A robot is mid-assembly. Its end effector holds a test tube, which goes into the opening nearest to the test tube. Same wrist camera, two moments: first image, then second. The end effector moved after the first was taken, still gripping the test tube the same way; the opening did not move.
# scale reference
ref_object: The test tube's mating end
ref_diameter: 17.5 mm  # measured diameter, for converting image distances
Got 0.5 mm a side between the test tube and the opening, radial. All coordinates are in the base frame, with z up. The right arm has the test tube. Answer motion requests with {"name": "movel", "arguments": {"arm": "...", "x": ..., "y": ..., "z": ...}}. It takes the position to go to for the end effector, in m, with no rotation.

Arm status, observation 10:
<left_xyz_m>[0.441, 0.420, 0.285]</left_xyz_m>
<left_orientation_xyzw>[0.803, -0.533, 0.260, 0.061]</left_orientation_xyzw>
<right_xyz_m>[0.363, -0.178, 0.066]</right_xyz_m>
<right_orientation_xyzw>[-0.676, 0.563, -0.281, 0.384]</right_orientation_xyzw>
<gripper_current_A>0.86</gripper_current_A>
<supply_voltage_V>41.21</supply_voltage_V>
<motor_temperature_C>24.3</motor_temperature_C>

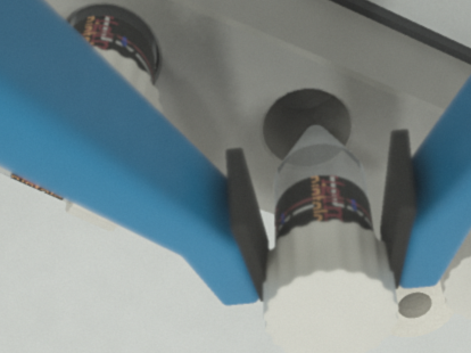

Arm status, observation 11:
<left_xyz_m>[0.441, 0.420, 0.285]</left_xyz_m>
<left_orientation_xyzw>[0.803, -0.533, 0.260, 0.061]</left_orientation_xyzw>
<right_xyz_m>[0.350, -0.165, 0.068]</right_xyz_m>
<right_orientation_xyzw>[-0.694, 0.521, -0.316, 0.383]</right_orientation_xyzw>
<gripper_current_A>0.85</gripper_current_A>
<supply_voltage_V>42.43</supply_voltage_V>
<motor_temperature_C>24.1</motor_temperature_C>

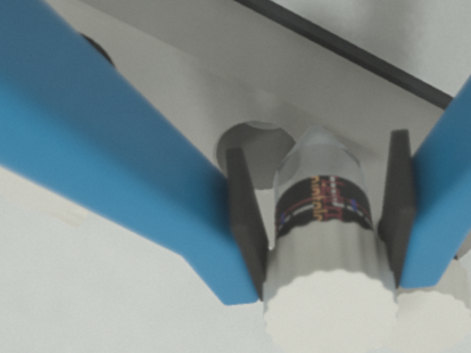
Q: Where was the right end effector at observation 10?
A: [0.363, -0.178, 0.066]
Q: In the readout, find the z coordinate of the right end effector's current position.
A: 0.068
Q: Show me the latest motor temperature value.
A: 24.1 C
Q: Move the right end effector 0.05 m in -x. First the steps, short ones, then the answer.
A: Now at [0.350, -0.165, 0.068]
Move by [-0.050, 0.000, 0.000]
x: 0.350 - 0.050 = 0.300
y: -0.165 + 0.000 = -0.165
z: 0.068 + 0.000 = 0.068
=> {"name": "movel", "arguments": {"arm": "right", "x": 0.300, "y": -0.165, "z": 0.068}}
